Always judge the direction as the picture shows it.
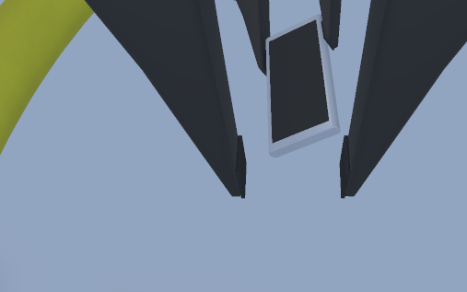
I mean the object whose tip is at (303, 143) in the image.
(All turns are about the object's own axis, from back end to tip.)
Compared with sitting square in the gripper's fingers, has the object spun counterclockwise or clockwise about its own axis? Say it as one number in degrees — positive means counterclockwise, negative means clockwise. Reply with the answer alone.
0
